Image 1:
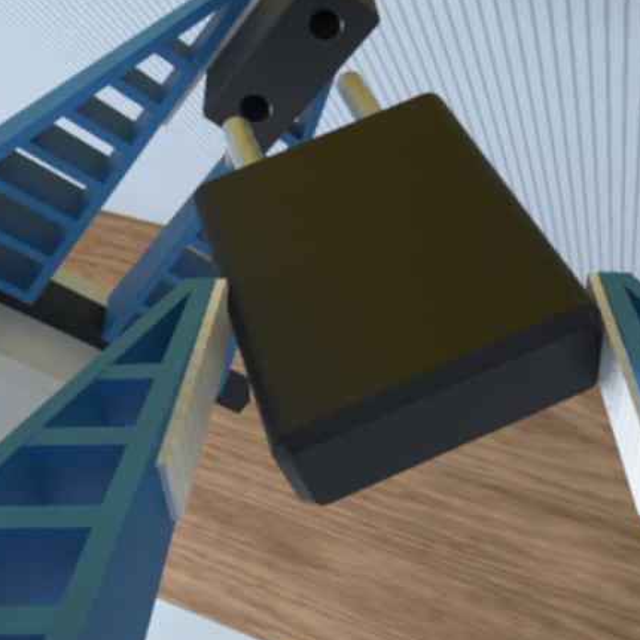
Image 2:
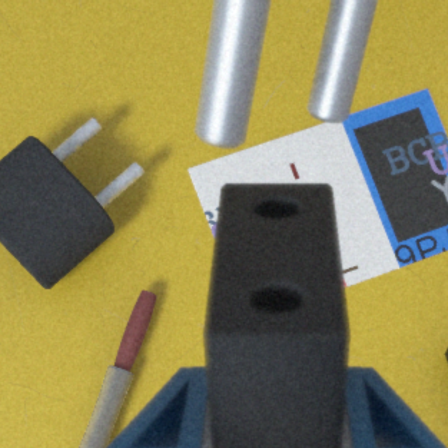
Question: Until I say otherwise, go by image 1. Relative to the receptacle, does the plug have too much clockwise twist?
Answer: Yes.
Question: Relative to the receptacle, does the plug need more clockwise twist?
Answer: No.
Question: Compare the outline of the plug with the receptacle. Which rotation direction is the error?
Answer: Clockwise
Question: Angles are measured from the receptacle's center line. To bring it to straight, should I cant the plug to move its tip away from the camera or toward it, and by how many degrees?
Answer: Tip away from the camera, 3°
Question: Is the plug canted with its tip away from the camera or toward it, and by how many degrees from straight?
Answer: Tip toward the camera, 3°
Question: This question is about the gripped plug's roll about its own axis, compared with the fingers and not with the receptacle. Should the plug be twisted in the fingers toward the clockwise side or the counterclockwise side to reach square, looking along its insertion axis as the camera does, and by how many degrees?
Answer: the clockwise side, 12 degrees
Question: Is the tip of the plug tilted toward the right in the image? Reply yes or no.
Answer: no
